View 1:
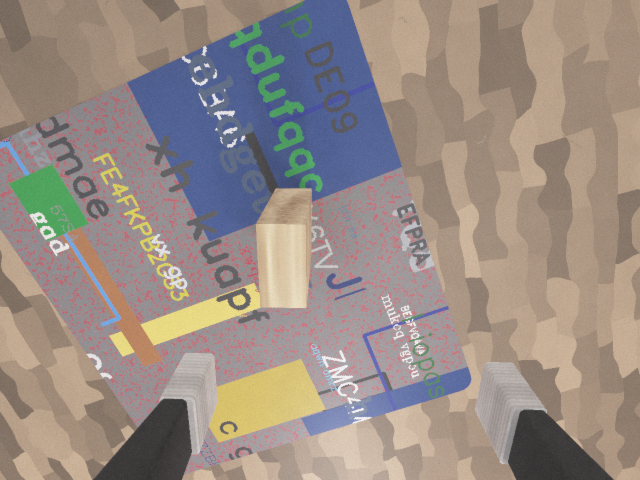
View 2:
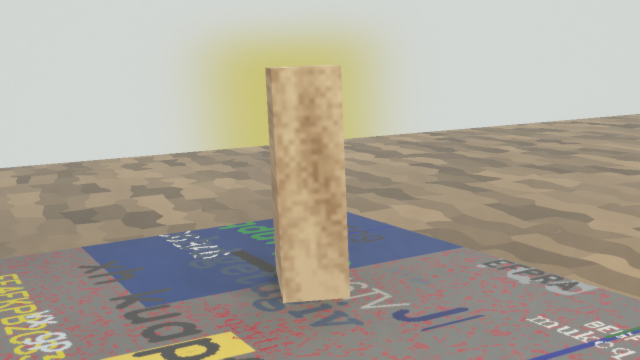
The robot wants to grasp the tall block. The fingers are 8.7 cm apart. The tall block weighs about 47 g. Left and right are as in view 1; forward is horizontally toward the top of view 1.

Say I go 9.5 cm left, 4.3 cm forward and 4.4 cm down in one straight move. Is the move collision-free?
Yes.
